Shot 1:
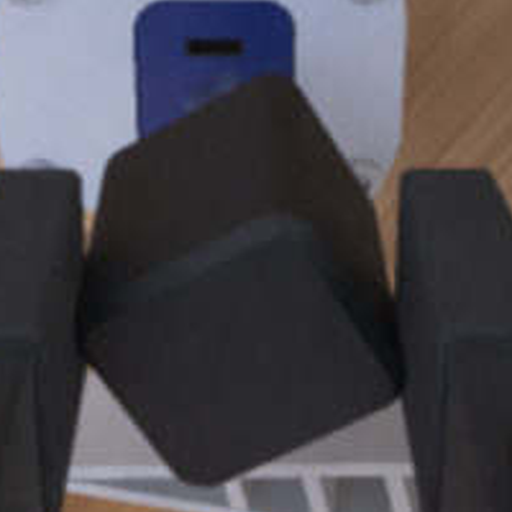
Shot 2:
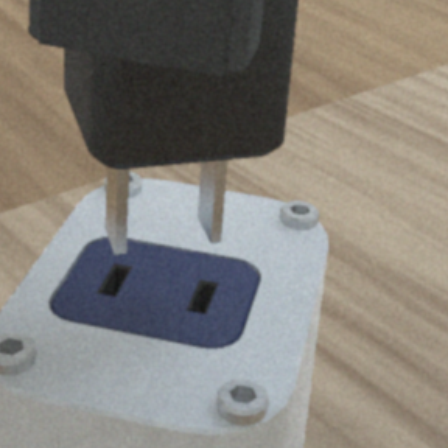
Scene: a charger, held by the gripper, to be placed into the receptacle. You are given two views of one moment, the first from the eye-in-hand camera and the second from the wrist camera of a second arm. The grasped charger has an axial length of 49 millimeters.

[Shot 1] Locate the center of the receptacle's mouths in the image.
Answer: [215, 91]

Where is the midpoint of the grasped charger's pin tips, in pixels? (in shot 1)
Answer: [240, 120]

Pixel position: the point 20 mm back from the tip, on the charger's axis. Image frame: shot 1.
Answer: [240, 202]

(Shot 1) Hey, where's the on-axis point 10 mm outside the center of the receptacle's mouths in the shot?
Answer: [213, 126]

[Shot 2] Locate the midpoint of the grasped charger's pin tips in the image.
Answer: [162, 237]

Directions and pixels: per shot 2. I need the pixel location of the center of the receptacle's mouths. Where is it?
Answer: [158, 288]

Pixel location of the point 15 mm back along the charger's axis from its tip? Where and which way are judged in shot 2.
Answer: [168, 135]

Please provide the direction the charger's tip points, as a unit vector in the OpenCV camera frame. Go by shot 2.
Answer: [-0.08, 0.93, 0.36]

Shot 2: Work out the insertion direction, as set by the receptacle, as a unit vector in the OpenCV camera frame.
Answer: [-0.08, 0.93, 0.36]

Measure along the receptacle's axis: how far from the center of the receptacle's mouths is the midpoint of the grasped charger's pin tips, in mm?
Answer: 10 mm

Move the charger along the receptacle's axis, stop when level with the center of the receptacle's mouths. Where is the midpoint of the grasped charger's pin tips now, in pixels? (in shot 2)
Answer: [159, 303]

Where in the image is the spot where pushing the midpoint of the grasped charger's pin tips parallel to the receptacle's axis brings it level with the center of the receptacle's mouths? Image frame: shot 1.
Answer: [240, 84]

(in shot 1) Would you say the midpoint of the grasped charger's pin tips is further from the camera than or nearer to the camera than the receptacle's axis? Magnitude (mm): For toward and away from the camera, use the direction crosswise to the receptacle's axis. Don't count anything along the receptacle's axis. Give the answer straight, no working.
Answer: 1 mm nearer

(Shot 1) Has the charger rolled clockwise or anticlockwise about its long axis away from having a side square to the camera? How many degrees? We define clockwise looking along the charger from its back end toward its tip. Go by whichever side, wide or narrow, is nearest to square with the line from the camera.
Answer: 30.4° anticlockwise

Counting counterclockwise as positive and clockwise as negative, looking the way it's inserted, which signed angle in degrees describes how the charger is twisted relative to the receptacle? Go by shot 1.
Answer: 30.4°

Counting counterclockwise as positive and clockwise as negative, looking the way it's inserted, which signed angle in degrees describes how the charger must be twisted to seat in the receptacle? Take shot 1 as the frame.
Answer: -30.4°

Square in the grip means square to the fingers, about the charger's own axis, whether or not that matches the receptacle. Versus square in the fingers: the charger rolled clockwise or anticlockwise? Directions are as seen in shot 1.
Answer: Anticlockwise

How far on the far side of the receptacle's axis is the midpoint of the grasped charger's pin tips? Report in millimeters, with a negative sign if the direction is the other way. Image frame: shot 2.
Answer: -4
